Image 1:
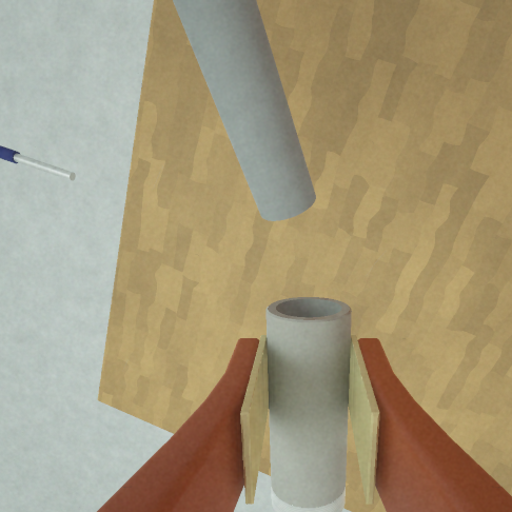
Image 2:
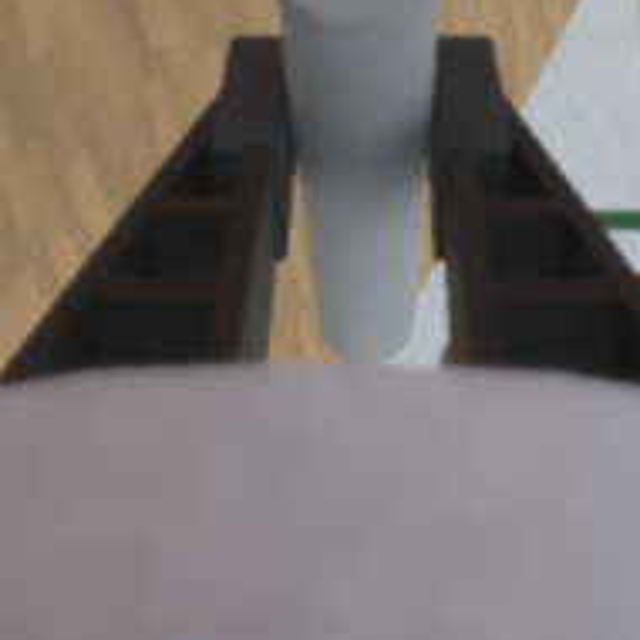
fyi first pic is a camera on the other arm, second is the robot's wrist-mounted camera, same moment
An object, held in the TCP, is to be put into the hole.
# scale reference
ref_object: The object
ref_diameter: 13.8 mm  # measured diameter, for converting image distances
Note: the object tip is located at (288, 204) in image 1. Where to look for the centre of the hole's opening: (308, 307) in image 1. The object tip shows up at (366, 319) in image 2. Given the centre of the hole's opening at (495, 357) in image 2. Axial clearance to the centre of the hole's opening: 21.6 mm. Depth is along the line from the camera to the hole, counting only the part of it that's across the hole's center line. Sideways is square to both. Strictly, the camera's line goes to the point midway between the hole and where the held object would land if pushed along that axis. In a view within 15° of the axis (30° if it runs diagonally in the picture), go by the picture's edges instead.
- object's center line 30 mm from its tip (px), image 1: (238, 65)
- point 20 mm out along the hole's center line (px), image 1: (308, 215)
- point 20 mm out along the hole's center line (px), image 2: (450, 283)
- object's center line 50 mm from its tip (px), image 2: (362, 171)
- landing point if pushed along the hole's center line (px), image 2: (420, 396)
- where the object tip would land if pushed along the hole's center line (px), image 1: (289, 293)
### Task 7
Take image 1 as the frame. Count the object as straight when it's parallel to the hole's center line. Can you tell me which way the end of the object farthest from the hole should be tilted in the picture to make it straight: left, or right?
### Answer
Right
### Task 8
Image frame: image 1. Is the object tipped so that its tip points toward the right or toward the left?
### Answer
Its tip points toward the right.
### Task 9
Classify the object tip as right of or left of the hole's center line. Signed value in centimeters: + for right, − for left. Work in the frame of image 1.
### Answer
-0.46
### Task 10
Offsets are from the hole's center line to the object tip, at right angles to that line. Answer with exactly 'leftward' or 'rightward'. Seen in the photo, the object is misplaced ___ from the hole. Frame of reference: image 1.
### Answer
leftward
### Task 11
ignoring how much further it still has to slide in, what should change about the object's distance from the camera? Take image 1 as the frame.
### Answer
make it closer
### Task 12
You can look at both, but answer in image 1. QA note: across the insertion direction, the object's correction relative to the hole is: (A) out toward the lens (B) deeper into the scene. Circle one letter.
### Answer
A
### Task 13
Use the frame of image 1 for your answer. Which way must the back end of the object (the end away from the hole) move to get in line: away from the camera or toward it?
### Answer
Away from the camera
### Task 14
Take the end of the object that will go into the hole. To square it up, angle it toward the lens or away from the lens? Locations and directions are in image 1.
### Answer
Toward the lens
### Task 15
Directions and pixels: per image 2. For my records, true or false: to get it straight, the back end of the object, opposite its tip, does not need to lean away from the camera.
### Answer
False
